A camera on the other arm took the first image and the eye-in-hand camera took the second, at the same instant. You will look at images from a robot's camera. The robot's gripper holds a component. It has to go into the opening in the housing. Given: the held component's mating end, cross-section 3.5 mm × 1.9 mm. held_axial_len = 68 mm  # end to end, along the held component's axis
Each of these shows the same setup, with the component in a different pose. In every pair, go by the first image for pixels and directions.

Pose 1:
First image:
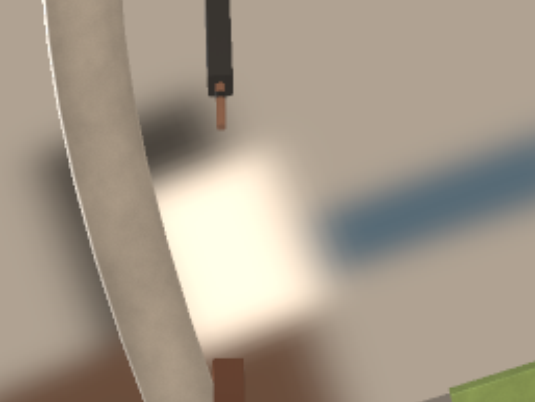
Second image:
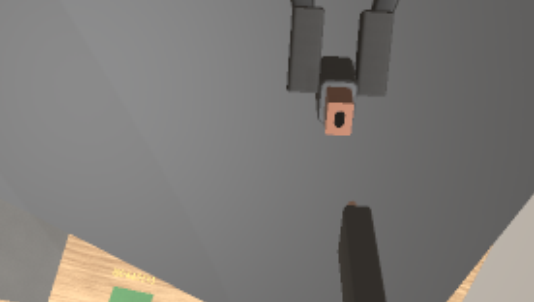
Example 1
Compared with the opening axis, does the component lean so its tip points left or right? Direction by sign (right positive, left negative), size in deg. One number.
0

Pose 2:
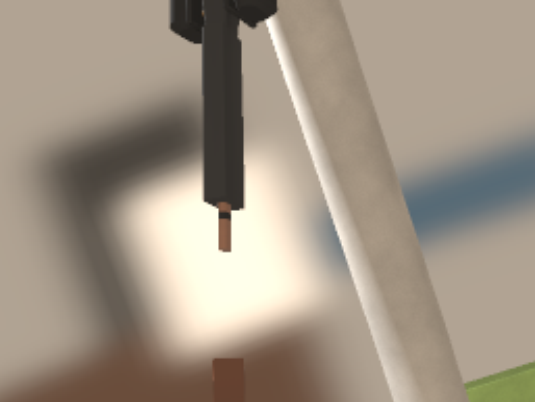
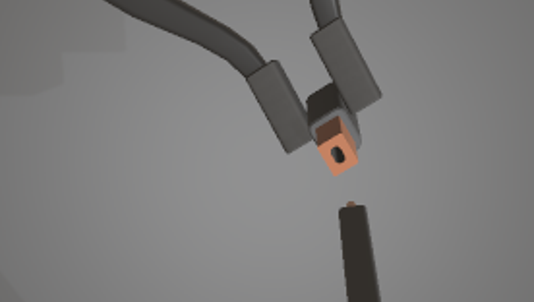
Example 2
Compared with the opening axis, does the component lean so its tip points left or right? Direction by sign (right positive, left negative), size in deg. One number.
-1

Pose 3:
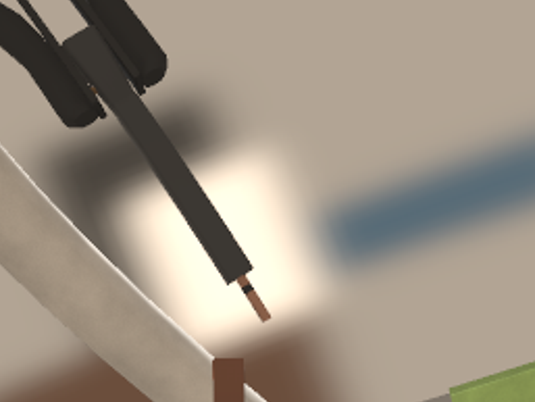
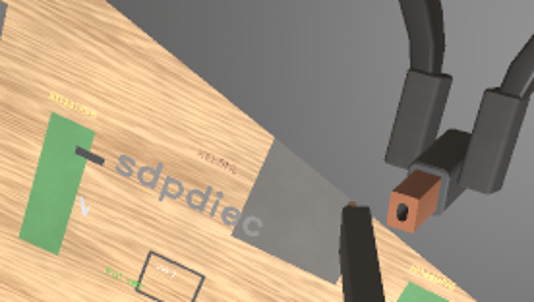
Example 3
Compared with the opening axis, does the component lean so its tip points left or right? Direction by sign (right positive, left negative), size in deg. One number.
30

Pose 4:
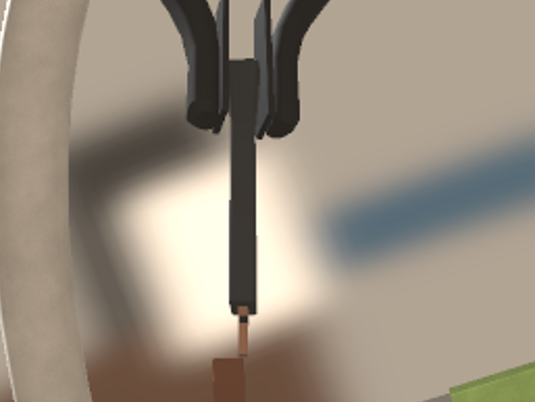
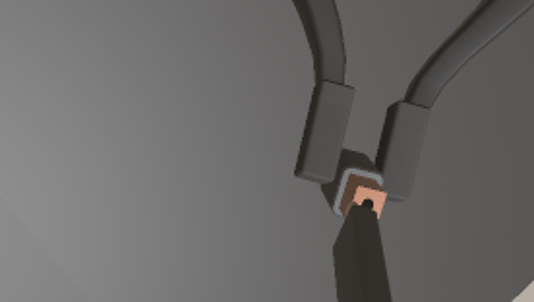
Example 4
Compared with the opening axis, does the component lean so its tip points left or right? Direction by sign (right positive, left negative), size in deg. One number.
-2
